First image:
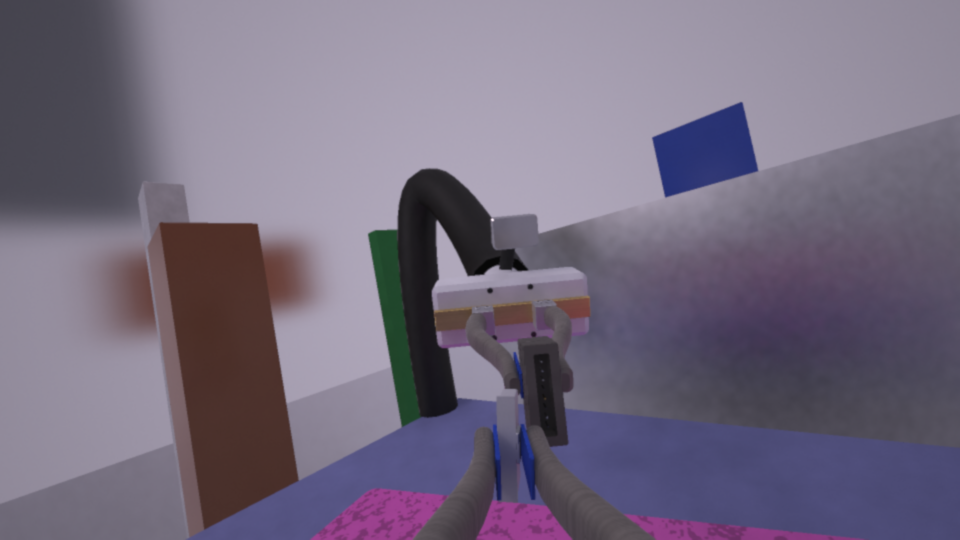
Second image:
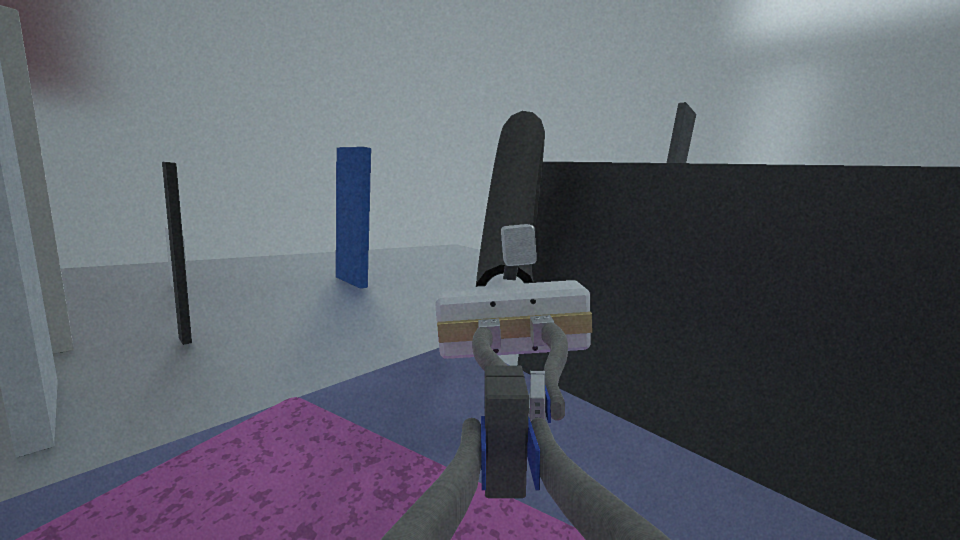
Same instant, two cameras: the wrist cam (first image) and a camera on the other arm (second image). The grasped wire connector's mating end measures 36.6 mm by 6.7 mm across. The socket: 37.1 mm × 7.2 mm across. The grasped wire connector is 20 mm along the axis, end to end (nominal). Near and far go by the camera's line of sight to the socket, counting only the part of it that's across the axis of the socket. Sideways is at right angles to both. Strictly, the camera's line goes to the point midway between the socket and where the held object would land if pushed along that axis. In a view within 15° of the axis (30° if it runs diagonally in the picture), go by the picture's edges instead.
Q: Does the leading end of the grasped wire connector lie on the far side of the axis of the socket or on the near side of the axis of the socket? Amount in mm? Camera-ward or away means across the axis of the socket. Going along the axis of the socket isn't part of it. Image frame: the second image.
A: Far side, 15.9 mm

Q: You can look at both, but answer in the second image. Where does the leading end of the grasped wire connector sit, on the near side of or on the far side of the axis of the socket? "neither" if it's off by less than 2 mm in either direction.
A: Far side

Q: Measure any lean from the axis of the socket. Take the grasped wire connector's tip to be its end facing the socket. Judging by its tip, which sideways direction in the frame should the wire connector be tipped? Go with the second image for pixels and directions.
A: Right

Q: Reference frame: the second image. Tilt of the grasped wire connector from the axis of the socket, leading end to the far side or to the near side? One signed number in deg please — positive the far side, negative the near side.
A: 4.3

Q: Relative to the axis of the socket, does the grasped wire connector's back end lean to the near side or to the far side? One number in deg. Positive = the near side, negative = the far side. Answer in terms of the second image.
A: 4.3

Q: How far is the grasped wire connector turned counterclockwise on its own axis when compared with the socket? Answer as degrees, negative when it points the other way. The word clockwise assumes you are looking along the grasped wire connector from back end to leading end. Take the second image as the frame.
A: -4.0

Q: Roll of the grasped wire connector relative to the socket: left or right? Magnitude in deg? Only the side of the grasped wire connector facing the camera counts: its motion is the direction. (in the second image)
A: Left, 4.0°
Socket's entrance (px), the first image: (545,395)
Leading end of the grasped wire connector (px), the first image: (511,432)
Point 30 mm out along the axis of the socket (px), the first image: (560,419)
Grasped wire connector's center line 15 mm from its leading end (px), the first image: (508,444)
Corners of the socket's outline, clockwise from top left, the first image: (533,354), (549,353), (557,436), (541,437)
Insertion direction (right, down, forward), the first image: [0.00, 0.06, 1.00]
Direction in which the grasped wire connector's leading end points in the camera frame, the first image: [0.18, 0.15, 0.97]
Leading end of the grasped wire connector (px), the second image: (538,430)
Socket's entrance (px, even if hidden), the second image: (502,411)
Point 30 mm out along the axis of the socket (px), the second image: (499,377)
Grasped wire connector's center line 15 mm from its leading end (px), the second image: (538,408)
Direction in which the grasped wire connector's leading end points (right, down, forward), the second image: [-0.17, 0.32, -0.93]
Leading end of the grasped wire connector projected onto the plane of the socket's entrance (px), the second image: (539,437)
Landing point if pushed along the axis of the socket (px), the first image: (510,428)

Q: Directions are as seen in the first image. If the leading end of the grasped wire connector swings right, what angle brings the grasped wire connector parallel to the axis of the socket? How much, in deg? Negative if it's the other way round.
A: -7.5

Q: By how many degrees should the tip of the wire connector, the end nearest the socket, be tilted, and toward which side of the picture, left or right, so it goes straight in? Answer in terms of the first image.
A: 7.5° to the left

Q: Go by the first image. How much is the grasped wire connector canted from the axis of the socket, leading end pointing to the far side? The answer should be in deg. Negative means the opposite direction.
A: 8.5

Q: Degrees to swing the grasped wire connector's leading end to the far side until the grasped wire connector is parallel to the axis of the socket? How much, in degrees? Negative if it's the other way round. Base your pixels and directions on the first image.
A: -8.5
